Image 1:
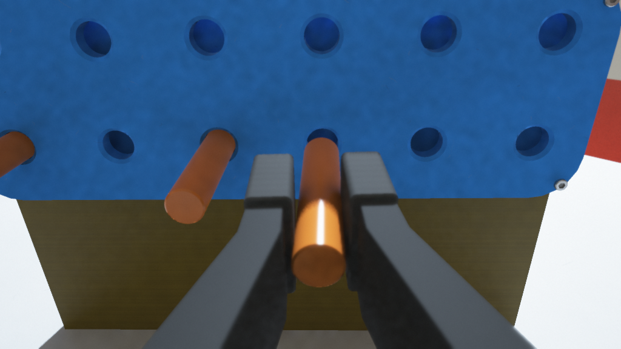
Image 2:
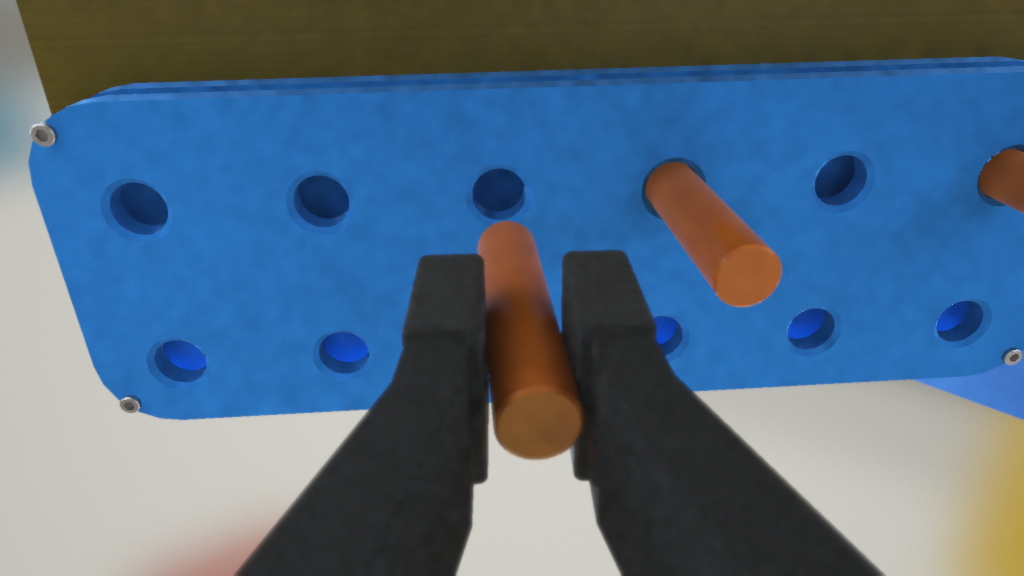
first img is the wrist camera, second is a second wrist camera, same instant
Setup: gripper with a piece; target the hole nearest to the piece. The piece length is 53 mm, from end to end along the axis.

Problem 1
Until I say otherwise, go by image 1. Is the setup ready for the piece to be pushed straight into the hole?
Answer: Not yet. Shift the piece 4.0 mm away from the camera. Then push it straight in.

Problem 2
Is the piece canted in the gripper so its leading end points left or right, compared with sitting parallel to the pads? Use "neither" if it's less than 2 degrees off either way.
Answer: Right

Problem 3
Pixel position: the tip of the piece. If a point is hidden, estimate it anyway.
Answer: (321,153)

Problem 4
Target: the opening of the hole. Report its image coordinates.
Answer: (322,144)

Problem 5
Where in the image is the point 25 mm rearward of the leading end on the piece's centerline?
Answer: (320,194)

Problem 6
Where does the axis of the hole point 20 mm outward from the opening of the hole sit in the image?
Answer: (322,170)

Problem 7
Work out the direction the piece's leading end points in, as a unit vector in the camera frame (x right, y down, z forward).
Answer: [0.03, -0.46, 0.89]

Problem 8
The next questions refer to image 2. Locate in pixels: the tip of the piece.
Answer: (506,247)

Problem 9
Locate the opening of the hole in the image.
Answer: (499,196)

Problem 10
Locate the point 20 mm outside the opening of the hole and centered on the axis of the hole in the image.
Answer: (505,234)

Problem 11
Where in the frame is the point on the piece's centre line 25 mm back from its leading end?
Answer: (518,311)

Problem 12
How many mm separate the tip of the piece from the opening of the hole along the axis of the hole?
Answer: 16.4 mm

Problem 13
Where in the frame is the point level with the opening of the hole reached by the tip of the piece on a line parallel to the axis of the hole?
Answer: (501,215)

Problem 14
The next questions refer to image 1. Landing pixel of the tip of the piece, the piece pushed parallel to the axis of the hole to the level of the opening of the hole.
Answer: (321,133)
